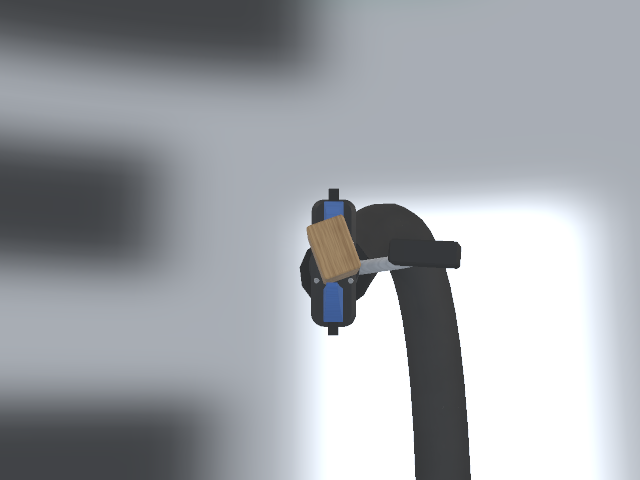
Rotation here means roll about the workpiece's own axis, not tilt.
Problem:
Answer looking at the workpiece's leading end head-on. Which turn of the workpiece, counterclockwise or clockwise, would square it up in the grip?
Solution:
clockwise
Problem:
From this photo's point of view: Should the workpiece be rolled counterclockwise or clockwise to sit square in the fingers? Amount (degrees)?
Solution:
20 degrees clockwise
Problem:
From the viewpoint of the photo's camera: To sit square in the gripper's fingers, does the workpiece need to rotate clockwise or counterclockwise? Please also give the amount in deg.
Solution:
20 degrees clockwise
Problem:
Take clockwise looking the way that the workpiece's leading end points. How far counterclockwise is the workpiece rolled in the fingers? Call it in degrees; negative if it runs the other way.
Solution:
-20
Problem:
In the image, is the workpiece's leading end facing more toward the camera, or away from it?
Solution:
toward
